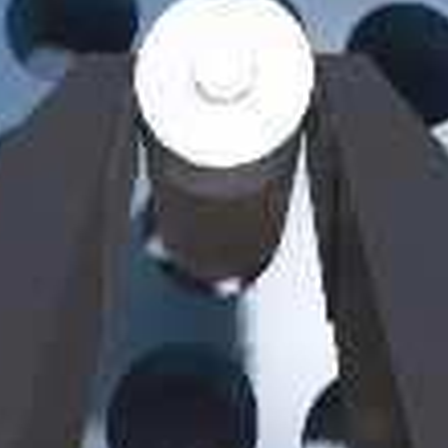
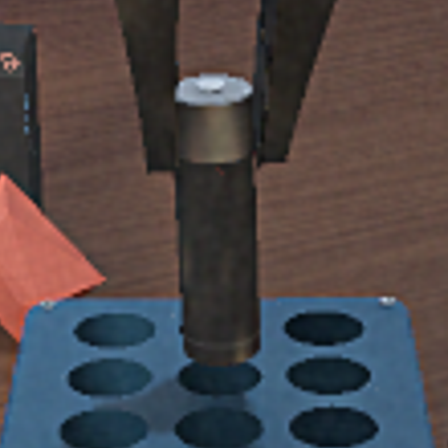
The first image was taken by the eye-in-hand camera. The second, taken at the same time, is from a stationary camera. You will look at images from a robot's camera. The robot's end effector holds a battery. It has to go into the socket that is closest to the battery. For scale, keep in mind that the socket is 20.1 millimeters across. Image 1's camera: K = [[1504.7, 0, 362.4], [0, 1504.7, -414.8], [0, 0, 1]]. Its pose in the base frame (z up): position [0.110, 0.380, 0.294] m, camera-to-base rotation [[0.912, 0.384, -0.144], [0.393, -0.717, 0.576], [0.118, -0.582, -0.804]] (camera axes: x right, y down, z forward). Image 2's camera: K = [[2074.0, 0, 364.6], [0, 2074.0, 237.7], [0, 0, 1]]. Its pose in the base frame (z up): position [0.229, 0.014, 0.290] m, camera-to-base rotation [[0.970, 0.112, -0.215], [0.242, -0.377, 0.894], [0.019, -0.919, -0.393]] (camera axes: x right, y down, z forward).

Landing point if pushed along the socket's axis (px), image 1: [219, 222]
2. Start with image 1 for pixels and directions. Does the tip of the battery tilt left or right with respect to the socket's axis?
Right
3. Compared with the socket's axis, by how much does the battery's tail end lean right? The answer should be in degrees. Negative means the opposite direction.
-2
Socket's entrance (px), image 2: [219, 376]
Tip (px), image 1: [221, 209]
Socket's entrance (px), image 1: [214, 219]
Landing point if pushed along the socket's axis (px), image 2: [222, 377]
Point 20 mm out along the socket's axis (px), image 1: [219, 181]
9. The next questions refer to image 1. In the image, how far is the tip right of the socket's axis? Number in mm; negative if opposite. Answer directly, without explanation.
1
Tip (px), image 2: [222, 348]
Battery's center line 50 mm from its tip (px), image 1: [223, 112]
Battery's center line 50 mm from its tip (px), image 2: [213, 151]
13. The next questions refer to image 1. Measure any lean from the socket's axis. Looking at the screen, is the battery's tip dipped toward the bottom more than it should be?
No
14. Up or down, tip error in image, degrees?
Up 2°
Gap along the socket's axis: 8 mm
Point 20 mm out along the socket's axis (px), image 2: [218, 299]
